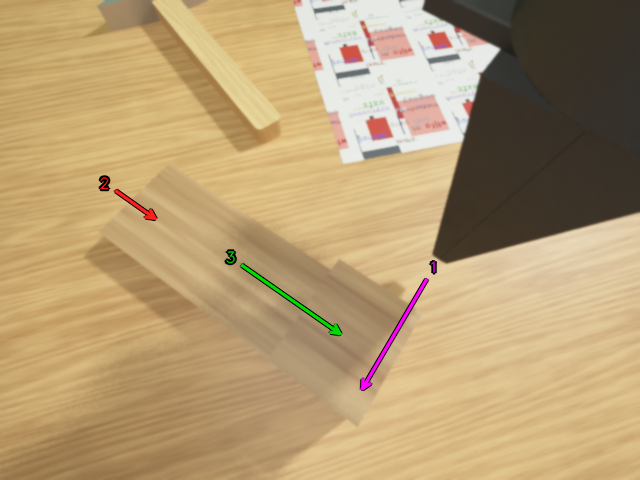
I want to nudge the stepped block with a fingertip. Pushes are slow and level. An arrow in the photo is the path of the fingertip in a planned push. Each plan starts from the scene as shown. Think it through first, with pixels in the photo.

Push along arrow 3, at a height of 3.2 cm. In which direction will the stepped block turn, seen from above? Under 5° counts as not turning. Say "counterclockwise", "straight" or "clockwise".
Center of mass: (273, 293)
Path: (242, 265) to (339, 333)
The line of the push goes through the center of mass.
That leaves almost no lever to turn it.
Answer: straight

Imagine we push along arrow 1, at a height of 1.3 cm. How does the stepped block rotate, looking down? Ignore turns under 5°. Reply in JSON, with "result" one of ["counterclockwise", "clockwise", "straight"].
Center of mass: (273, 293)
Path: (426, 279) to (362, 388)
Looking along the push, its line passes 6.3 cm left of the center of mass.
Pushing on the left turns it clockwise.
Answer: {"result": "clockwise"}
